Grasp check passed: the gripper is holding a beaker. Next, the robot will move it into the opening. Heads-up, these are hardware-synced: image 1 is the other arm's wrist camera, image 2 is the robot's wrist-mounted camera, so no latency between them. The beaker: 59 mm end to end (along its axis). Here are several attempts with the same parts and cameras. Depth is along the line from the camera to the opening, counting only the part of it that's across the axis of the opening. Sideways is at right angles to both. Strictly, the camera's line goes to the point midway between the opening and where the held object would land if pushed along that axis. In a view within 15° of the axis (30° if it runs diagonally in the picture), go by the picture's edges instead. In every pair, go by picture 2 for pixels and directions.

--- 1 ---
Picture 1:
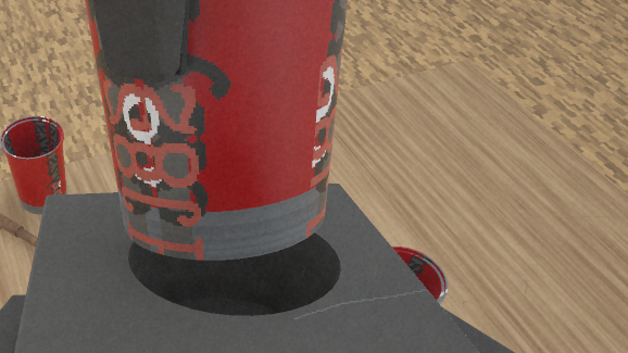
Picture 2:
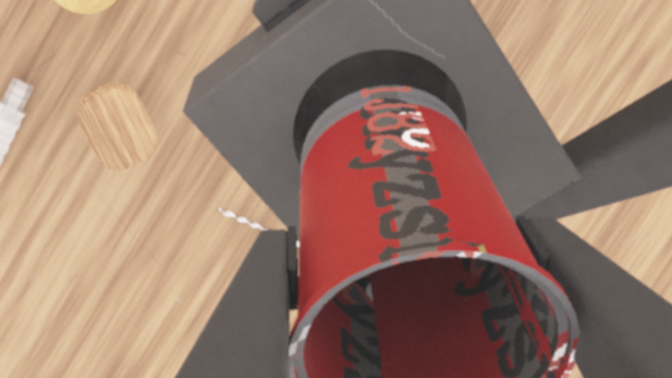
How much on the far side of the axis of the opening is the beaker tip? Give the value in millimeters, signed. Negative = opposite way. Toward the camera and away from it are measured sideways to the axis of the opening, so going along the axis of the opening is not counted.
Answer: 3
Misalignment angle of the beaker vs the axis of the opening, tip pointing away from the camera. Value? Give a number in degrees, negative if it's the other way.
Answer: -6
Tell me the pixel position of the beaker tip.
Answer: (383, 160)

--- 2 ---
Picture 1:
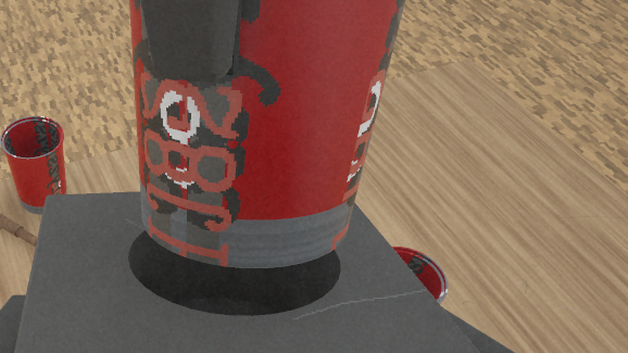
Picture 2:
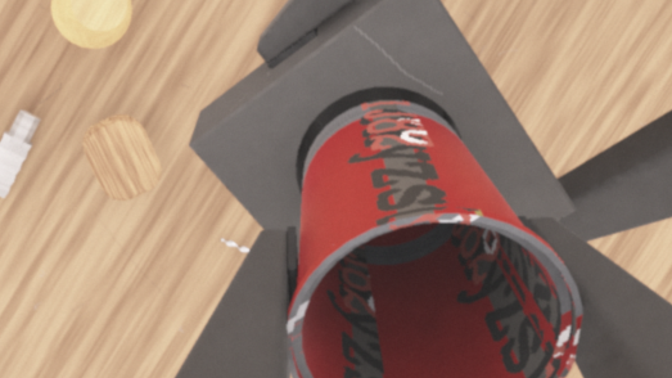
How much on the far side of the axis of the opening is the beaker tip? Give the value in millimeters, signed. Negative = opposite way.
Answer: -1
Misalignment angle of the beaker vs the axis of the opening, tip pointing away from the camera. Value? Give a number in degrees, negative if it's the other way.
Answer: 0
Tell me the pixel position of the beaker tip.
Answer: (384, 177)

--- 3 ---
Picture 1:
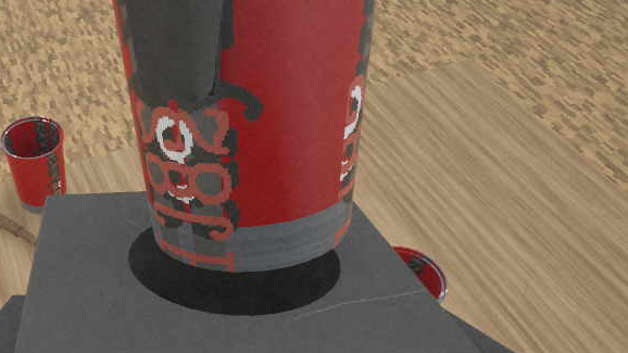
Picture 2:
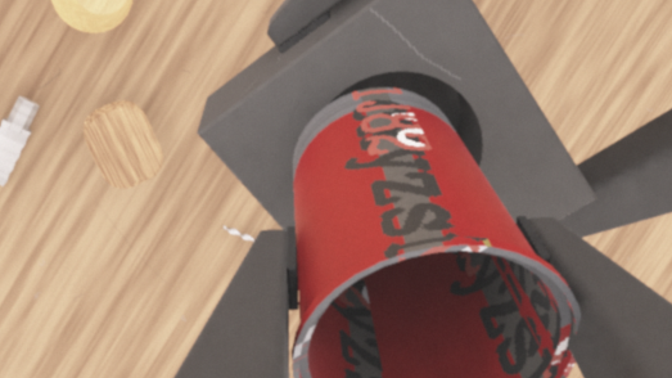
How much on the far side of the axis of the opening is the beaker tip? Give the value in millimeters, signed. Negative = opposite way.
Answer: -2
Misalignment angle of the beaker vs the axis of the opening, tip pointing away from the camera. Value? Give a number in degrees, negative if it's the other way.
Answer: -7
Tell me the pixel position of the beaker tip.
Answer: (374, 163)

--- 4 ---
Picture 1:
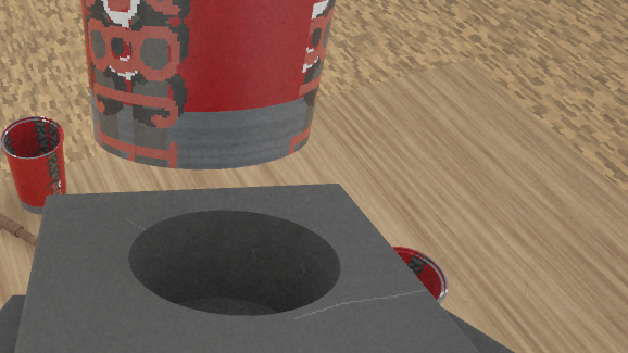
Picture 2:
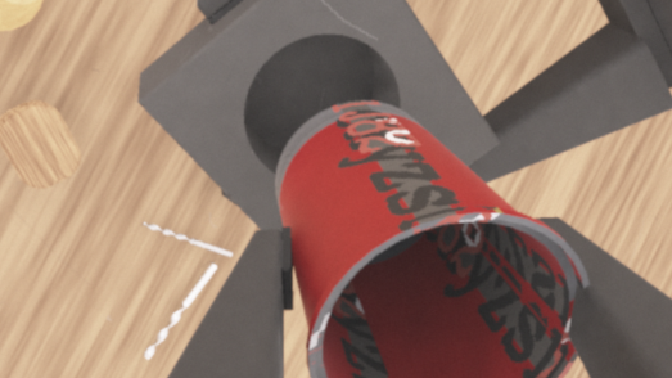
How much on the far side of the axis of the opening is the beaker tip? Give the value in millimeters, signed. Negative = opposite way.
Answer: 7
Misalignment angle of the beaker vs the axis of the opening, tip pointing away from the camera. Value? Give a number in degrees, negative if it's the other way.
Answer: 0
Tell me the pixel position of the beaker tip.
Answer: (355, 178)

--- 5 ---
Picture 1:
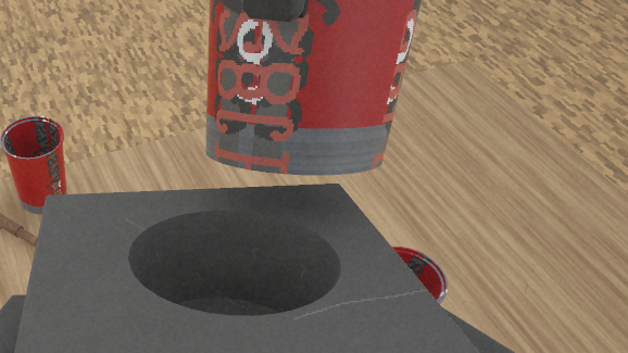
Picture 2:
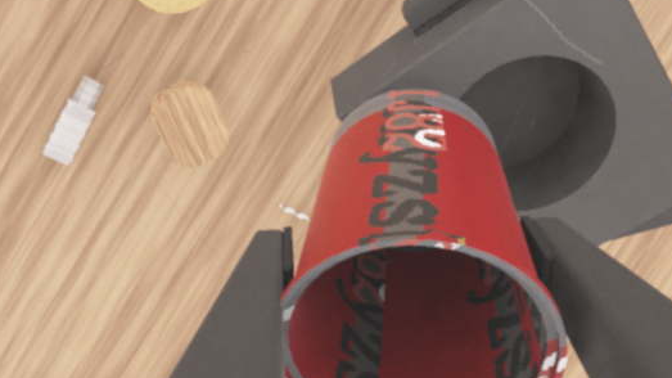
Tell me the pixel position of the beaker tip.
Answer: (410, 165)

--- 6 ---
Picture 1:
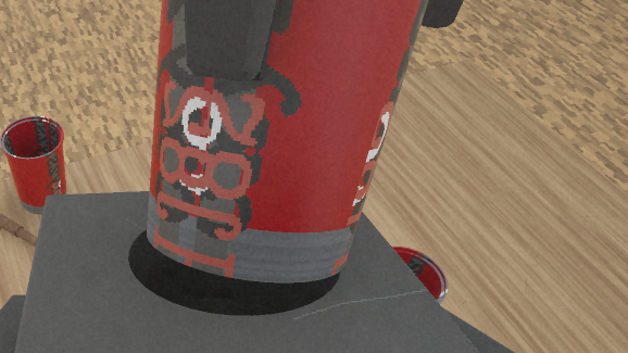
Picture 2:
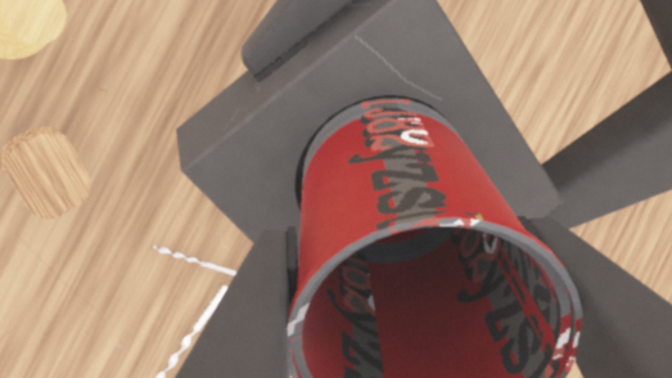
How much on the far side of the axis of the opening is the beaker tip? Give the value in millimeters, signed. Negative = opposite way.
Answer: -2
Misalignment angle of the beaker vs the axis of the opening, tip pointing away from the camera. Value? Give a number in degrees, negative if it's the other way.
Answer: 6
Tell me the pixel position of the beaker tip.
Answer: (384, 175)
